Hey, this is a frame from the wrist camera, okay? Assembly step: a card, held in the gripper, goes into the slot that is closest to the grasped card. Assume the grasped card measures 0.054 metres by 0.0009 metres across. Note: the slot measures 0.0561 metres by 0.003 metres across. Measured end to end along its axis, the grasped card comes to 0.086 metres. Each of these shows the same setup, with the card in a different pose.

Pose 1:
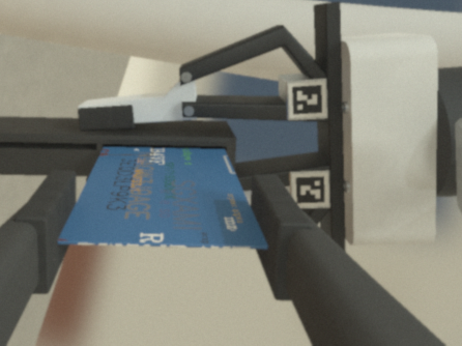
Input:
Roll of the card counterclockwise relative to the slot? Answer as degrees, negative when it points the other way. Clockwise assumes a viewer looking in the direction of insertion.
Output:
0
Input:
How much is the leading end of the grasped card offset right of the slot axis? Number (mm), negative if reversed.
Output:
0.0
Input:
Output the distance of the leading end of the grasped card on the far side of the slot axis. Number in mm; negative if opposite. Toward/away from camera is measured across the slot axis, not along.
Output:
0.0
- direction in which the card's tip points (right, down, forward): [0.02, -0.17, 0.98]
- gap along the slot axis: 1.1 mm

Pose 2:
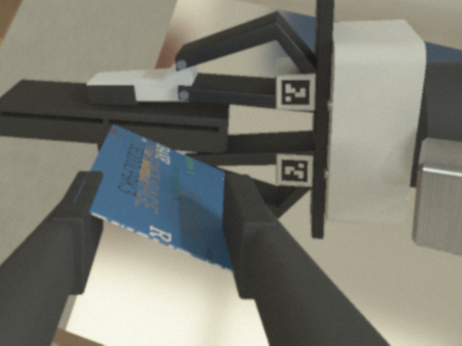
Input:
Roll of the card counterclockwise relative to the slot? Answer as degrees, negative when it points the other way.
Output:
-23
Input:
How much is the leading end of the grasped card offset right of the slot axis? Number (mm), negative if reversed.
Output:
6.1
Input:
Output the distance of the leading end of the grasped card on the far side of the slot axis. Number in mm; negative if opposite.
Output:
-2.2
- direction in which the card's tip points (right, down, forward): [0.02, -0.17, 0.98]
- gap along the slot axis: 22.7 mm

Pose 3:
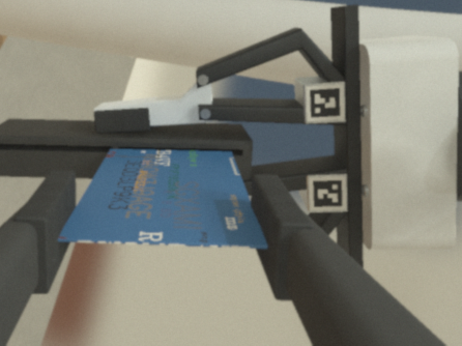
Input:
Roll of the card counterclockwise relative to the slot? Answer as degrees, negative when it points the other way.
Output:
1
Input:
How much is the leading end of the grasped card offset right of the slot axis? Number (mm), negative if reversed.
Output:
-4.4
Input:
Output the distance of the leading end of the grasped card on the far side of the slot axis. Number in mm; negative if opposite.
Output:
-0.4
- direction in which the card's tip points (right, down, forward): [0.06, -0.16, 0.99]
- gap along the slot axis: 0.9 mm
